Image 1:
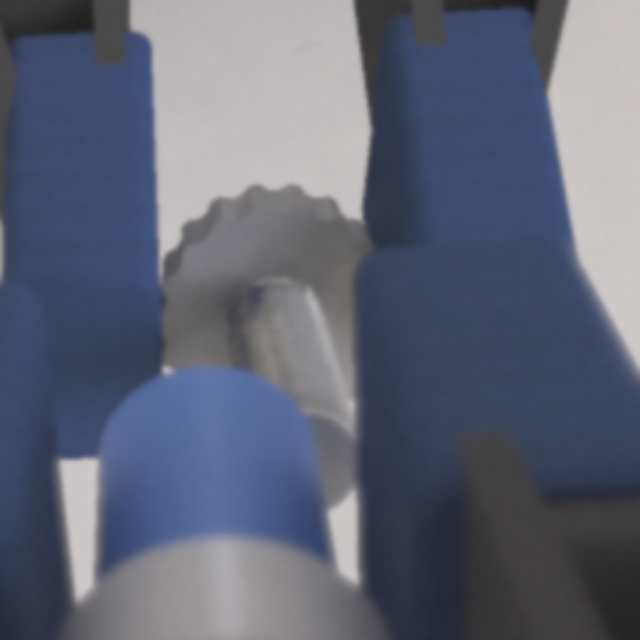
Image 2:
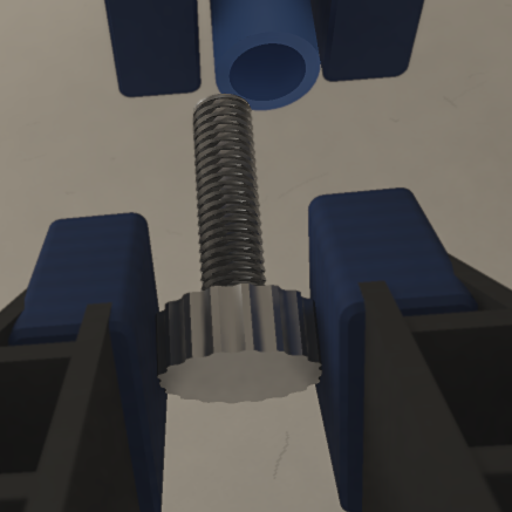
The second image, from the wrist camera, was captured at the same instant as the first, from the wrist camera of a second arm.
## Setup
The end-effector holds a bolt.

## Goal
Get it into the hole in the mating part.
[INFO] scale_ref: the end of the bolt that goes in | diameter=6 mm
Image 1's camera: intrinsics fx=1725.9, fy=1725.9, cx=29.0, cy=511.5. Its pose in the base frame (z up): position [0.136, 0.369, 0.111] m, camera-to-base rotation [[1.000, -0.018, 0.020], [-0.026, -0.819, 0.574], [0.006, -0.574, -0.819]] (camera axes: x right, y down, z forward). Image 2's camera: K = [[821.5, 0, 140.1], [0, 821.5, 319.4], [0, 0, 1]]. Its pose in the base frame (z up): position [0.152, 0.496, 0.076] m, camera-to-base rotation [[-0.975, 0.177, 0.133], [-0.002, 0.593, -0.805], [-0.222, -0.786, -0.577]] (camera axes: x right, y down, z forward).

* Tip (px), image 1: [303, 465]
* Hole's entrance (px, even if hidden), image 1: [206, 463]
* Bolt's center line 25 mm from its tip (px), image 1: [273, 309]
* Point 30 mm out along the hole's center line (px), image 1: [190, 222]
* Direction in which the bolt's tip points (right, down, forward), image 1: [-0.07, 0.41, -0.91]
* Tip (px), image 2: [221, 110]
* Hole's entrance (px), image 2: [267, 73]
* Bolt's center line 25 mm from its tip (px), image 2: [237, 347]
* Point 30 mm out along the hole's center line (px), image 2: [299, 343]
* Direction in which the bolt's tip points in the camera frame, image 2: [-0.02, -0.92, 0.38]
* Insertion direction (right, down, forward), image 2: [-0.01, -0.87, 0.50]
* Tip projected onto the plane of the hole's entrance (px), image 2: [219, 91]
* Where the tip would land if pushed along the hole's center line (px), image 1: [308, 492]
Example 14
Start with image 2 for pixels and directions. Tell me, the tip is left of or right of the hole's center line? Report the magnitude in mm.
Left, 5 mm
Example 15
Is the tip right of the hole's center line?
No
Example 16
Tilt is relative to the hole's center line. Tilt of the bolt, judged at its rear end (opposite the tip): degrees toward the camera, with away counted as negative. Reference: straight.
-7°
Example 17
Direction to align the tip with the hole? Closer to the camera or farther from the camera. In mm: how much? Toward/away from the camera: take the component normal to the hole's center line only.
Closer, 2 mm
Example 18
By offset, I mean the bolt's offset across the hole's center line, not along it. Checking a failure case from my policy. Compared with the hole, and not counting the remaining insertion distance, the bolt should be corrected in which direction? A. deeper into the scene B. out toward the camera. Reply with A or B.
B
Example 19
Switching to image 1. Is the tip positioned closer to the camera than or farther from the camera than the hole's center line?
Farther
